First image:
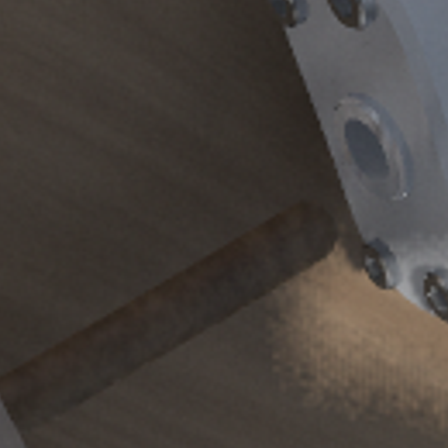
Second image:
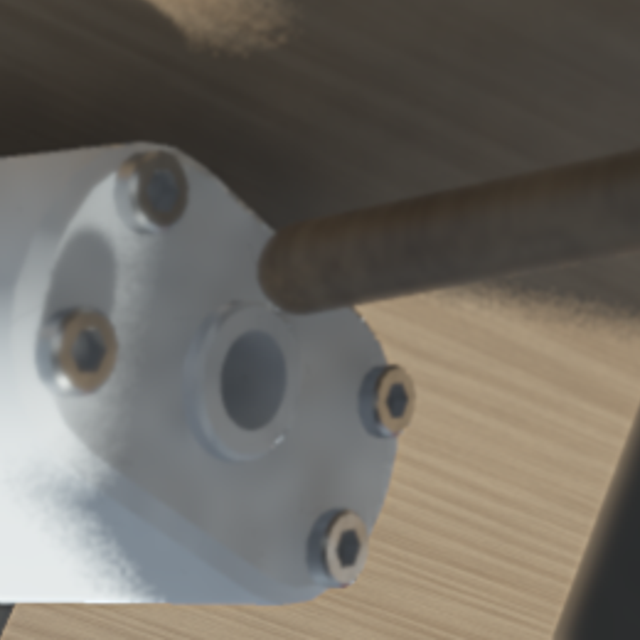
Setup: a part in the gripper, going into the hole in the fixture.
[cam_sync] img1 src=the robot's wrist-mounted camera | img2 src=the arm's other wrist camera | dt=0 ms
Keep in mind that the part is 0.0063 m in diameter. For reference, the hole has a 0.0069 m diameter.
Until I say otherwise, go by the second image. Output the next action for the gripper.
Swing the part's rear end 6 degrees toward the bottom of the picture, pivoting on its tip. Move the part 7 mm toward the bottom of the picture and 3 mm further from the camera. Then guide it straight in.
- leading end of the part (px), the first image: (331, 217)
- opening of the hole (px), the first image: (366, 151)
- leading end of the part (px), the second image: (269, 275)
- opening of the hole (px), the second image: (254, 379)
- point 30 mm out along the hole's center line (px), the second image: (626, 362)
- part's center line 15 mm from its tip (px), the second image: (447, 239)
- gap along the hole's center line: 4 mm
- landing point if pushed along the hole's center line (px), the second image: (225, 278)
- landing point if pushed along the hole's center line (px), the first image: (361, 200)
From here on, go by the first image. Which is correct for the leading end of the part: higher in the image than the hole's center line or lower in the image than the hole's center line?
lower
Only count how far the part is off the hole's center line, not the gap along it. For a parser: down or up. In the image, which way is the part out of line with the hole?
down
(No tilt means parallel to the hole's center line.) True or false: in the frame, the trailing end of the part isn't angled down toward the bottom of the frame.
False
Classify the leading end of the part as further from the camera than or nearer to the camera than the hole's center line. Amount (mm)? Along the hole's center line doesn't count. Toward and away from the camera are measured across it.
7 mm further
